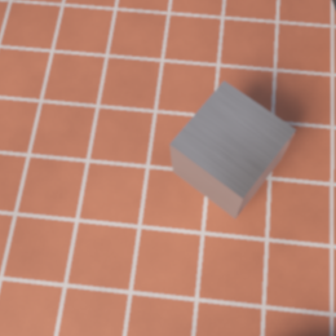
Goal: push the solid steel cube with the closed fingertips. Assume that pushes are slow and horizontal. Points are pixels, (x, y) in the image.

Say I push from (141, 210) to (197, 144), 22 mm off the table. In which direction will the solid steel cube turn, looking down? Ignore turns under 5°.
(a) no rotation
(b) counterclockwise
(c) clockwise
c
